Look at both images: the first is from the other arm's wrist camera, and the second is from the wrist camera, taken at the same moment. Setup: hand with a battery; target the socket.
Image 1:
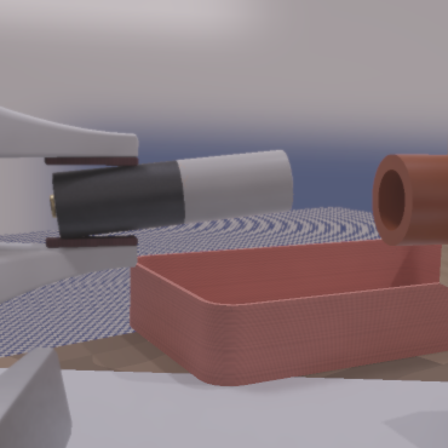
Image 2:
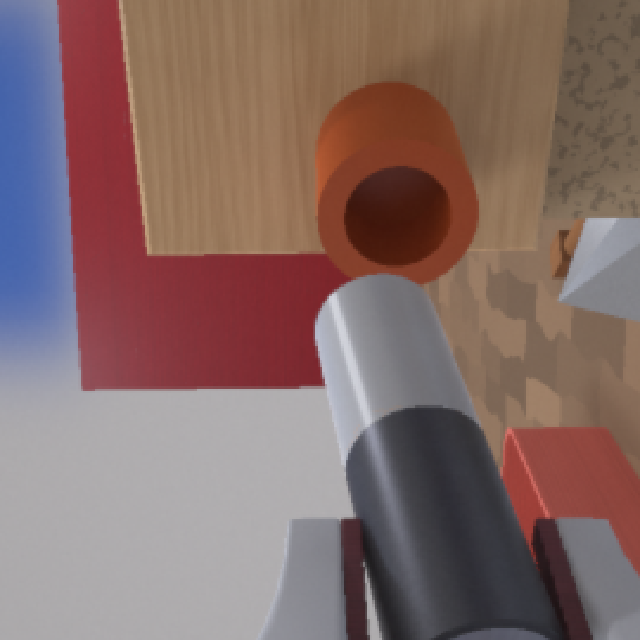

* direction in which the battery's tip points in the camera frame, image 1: [0.95, -0.12, 0.28]
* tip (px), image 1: (285, 180)
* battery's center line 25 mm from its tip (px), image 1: (201, 189)
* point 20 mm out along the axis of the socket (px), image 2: (406, 270)
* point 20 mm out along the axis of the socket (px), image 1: (331, 200)
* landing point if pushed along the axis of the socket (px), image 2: (365, 229)
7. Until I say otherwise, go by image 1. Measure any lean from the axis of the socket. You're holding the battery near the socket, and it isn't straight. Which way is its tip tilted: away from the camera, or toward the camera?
toward
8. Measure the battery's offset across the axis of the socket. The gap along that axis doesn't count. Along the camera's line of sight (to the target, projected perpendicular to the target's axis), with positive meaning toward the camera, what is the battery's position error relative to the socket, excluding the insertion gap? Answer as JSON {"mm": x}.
{"mm": -1.4}
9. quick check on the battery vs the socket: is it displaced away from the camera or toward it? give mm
away from the camera, 1.4 mm
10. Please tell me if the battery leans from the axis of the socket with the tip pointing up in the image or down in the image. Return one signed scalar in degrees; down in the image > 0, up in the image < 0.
-6
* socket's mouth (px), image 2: (397, 217)
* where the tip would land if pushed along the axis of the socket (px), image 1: (389, 181)
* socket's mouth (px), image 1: (391, 200)
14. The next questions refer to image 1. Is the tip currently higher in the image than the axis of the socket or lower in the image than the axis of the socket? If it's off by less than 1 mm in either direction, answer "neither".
higher
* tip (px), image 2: (375, 325)
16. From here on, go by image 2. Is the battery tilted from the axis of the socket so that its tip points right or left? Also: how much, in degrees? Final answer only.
6° left
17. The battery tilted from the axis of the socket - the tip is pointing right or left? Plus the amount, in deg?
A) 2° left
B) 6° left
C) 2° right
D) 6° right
B
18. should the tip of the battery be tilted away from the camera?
yes
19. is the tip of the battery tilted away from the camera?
no
